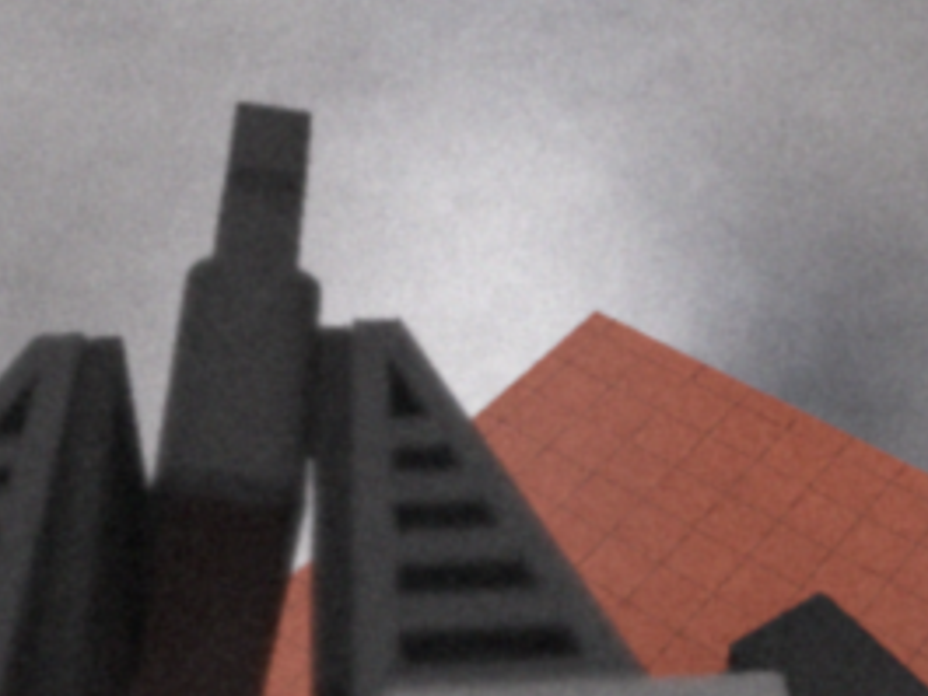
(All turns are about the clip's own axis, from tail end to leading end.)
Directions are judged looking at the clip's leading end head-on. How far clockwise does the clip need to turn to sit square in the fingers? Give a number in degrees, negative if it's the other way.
+13
